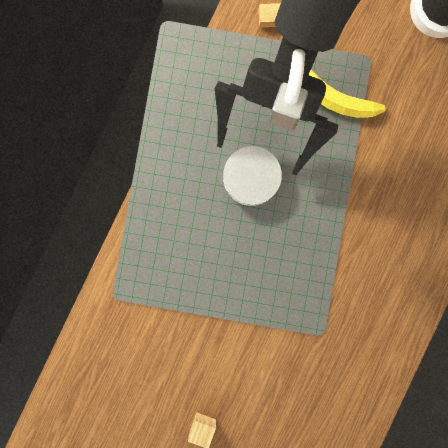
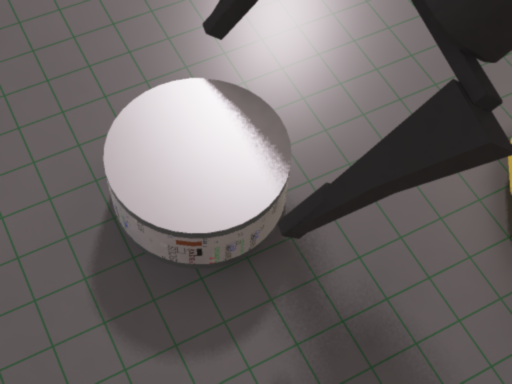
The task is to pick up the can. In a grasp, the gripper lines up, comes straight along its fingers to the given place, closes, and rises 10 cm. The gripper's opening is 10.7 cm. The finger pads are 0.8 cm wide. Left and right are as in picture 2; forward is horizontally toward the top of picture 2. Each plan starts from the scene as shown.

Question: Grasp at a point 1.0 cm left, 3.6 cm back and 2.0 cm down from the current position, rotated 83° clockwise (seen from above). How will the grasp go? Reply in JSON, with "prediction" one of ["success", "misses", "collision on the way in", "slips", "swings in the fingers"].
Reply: {"prediction": "slips"}

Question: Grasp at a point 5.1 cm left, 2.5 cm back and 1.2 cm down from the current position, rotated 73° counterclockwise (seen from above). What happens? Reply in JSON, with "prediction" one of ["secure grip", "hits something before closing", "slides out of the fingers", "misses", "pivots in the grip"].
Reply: {"prediction": "hits something before closing"}

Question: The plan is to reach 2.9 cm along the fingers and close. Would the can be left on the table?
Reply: No

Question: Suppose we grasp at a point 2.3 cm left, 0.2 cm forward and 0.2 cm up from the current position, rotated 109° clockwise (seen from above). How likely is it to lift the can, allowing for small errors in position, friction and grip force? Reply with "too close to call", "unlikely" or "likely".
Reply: unlikely

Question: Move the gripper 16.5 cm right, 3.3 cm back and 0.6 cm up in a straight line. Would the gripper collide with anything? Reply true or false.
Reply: false

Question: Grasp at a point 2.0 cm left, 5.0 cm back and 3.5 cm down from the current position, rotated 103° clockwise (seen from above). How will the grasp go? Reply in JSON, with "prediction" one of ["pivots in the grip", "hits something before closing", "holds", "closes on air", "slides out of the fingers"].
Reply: {"prediction": "slides out of the fingers"}

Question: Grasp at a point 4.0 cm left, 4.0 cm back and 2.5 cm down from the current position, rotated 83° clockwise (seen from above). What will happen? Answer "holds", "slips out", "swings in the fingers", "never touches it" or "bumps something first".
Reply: bumps something first

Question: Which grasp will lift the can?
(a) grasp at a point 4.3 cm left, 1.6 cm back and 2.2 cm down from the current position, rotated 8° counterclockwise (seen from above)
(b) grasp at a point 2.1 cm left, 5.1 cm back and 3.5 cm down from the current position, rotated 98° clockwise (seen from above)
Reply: (a)

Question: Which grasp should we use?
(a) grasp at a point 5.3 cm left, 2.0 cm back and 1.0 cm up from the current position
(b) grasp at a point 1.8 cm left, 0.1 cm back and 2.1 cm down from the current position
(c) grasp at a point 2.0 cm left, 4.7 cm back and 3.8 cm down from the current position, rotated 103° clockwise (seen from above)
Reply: (b)
